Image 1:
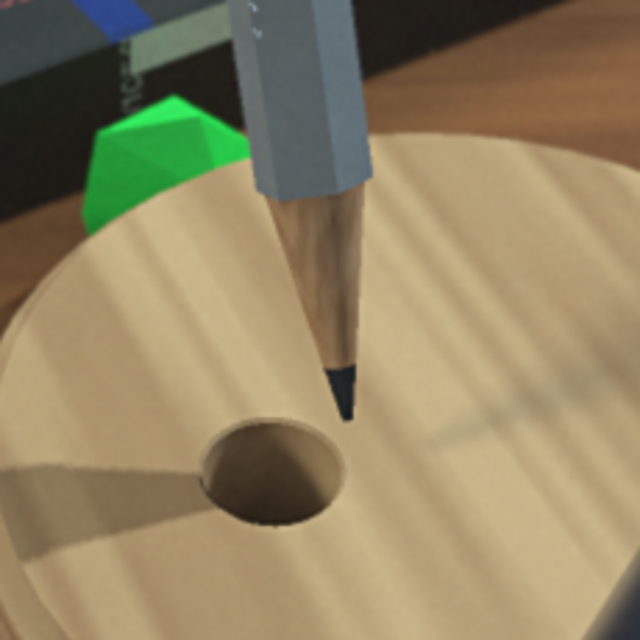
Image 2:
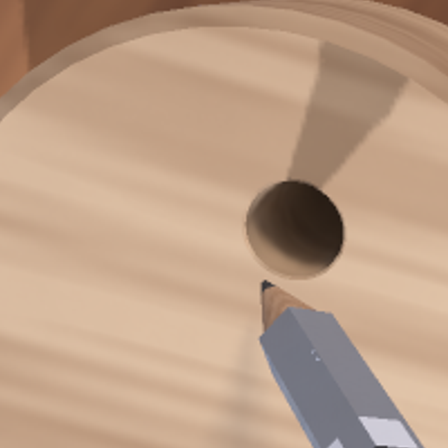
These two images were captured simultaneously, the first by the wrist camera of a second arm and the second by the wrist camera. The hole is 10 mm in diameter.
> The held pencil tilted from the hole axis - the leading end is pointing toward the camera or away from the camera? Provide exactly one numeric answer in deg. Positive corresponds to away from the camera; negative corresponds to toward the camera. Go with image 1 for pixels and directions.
-26
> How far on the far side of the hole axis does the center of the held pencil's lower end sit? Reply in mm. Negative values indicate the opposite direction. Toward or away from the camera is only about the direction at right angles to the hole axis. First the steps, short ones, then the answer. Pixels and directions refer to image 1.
Image 1: leading end at (347, 419), hole at (271, 470)
Image 2: leading end at (265, 284), hole at (294, 229)
Let g be the gap along the axis, d the offset away from image 1's camera, and s the offset to the right in image 1
s ≈ 5.1 mm
In image 1 it looks 3.9 mm out along the axis: 0.67 g + 0.75 d - 0.02 s = 3.9
In image 2 it looks 3.1 mm across the axis (down is positive): 0.97 d + 0.26 s = 3.1
Solving: g = 3.9 mm, d = 1.8 mm
Answer: 1.8
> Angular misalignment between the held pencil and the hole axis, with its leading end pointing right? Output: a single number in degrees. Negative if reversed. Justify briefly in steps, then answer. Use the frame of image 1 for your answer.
Leading end at (347, 419)
20 mm back along its center line: (308, 143)
If it were straight, that would be at (368, 202)
The difference has a component of 63.6 px left
At about 15.5 px/mm, that's 63.6 / 15.5 = 4.1 mm
Its rear end leans asin(4.1 / 20) = 12° that way, so its leading end points right
Answer: 12
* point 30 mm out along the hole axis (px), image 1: (289, 139)
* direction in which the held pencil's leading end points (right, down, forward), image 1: [0.18, 0.92, 0.36]
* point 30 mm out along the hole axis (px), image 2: (195, 288)
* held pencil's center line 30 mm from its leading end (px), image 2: (334, 396)
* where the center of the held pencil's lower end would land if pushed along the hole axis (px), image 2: (276, 276)
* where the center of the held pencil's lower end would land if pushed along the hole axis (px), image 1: (344, 456)
